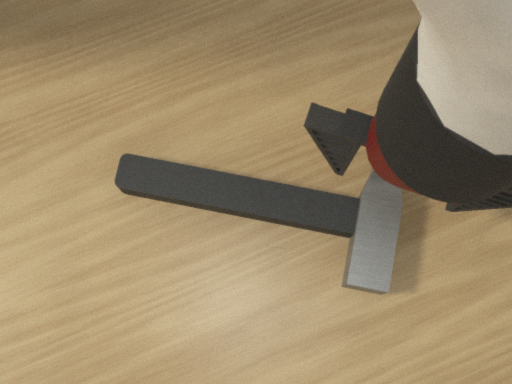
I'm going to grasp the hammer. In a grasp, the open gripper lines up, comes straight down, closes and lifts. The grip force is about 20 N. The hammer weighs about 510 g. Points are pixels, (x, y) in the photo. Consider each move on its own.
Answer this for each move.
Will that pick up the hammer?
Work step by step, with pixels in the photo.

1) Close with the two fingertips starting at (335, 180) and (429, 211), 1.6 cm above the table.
Way in: clear.
The fingers overlap it by 1.1 cm from their tips.
Width at the pads: 2.6 cm
Once gripped, the pads press on it about 10° from head-on.
Weight: about 510 g
Center of mass: (361, 224), 2.3 cm horizontally from the middle of where it's gripped
The pads can hold that.
Answer: Yes.

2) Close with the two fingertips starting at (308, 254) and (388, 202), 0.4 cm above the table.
Way in: a finger hits the hammer at (399, 202).
Answer: No.

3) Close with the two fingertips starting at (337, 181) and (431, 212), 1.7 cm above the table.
Way in: clear.
The fingers overlap it by 1.0 cm from their tips.
Width at the pads: 2.6 cm
Once gripped, the pads press on it about 10° from head-on.
Weight: about 510 g
Center of mass: (361, 224), 2.2 cm horizontally from the middle of where it's gripped
The pads can hold that.
Answer: Yes.
